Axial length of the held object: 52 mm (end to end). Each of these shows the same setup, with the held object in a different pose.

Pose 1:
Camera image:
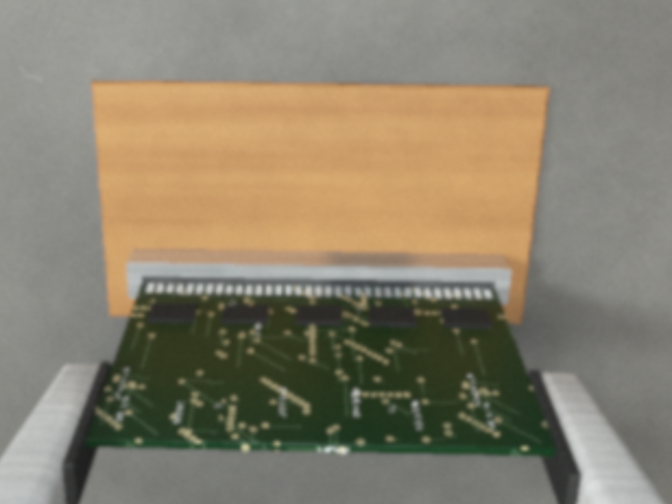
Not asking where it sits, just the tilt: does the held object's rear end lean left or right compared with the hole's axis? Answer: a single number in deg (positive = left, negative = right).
0.0
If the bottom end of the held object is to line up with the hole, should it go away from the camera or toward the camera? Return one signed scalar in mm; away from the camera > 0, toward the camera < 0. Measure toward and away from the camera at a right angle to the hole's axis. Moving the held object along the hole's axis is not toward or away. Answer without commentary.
0.0
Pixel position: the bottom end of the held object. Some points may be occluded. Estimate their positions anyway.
[317, 289]
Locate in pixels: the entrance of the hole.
[317, 283]
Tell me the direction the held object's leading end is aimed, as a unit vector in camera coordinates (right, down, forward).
[0.03, -0.39, 0.92]

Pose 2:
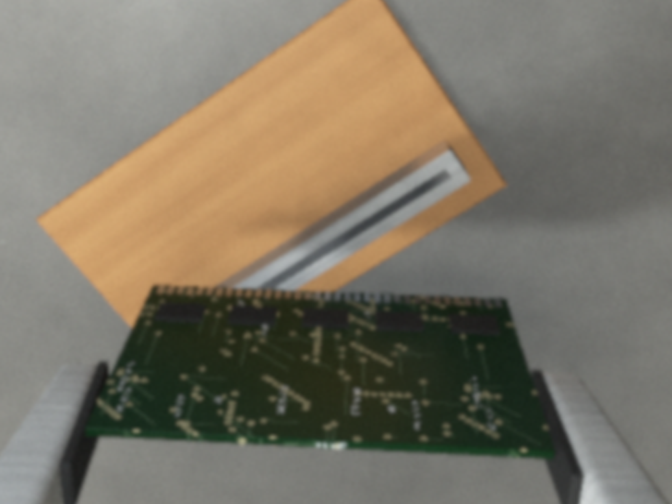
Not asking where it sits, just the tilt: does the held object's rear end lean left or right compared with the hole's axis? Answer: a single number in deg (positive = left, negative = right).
2.7
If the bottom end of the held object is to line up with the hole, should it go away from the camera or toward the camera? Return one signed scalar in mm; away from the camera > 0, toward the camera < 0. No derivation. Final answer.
-0.4
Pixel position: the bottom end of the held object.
[327, 294]
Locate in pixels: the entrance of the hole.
[305, 262]
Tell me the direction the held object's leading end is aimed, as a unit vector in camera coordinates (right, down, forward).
[0.07, -0.36, 0.93]
